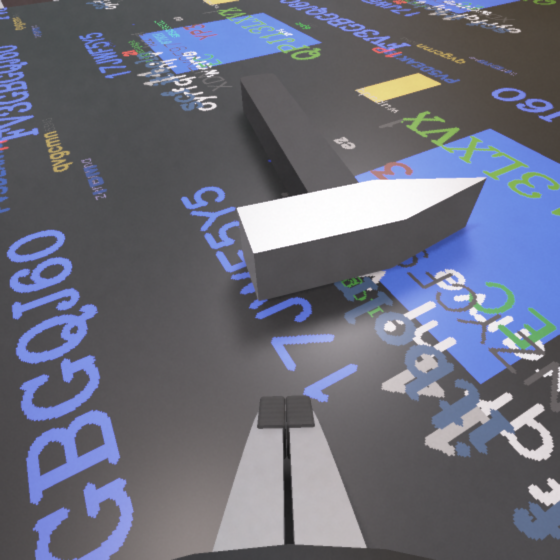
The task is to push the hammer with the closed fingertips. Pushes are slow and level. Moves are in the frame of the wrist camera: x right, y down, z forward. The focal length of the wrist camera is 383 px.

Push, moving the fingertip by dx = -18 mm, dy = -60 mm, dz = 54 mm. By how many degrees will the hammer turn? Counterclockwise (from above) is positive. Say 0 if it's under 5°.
-27
